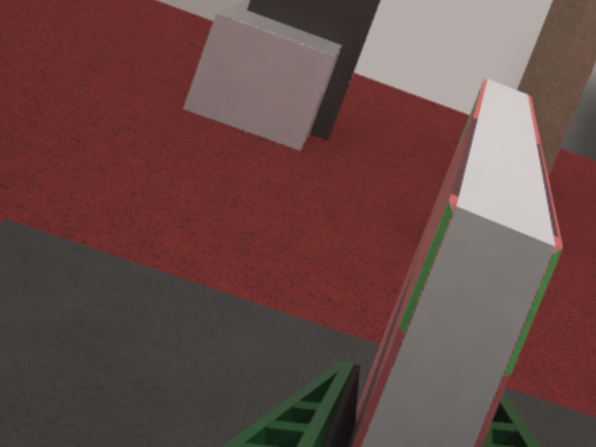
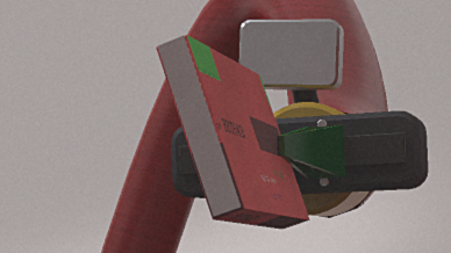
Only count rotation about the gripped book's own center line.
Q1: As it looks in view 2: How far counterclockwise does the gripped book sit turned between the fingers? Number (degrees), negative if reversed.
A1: +17
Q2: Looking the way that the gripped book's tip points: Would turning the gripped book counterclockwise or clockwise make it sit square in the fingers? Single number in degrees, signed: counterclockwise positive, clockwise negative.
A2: +17
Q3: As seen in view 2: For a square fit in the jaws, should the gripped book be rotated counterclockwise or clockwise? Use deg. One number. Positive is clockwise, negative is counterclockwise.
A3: +17
